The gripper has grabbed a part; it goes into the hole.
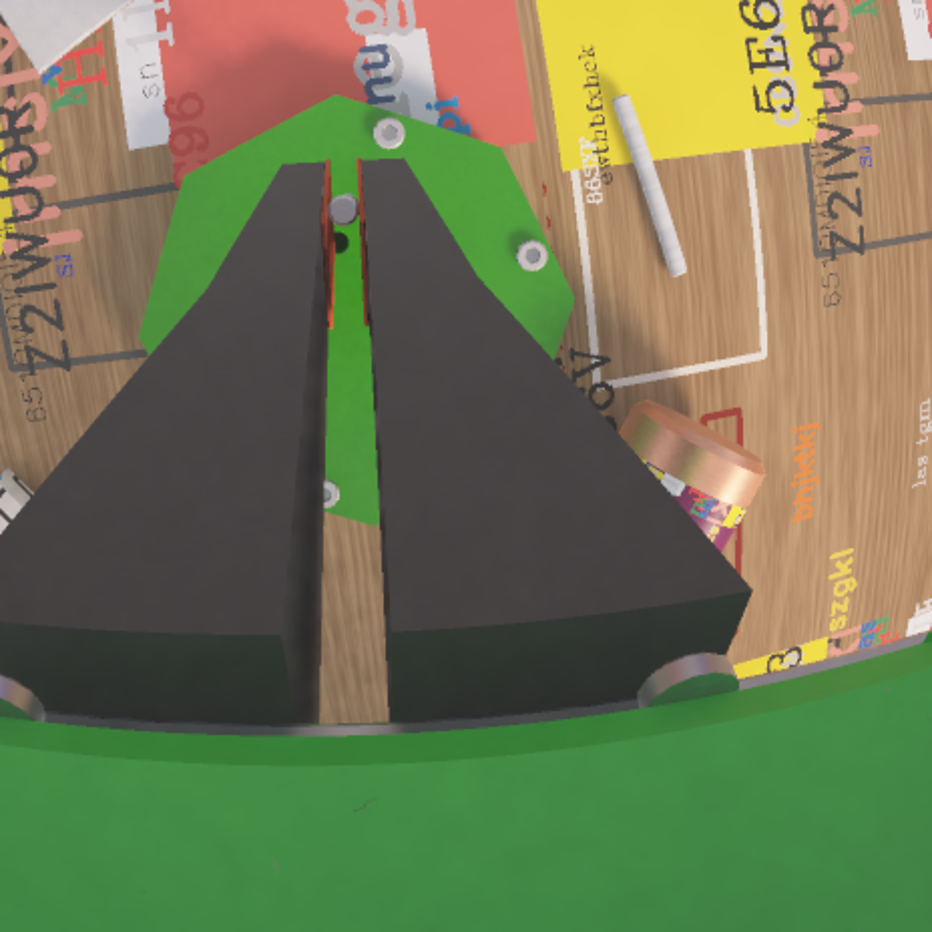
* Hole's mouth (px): (337, 242)
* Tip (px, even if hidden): (347, 205)
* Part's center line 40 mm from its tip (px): (343, 210)
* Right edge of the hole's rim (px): (348, 242)
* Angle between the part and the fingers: 20 degrees
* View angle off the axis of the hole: 4 degrees
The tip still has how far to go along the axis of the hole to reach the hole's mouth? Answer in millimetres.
Unclear from nearly end-on: roughly 8 to 25 mm. A look from the side would settle it.
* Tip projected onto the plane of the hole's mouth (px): (348, 203)
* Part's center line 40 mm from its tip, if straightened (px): (343, 210)
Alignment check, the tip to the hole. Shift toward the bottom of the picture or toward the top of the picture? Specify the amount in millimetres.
Down, 7.8 mm
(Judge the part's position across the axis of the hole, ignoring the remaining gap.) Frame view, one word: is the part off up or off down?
up
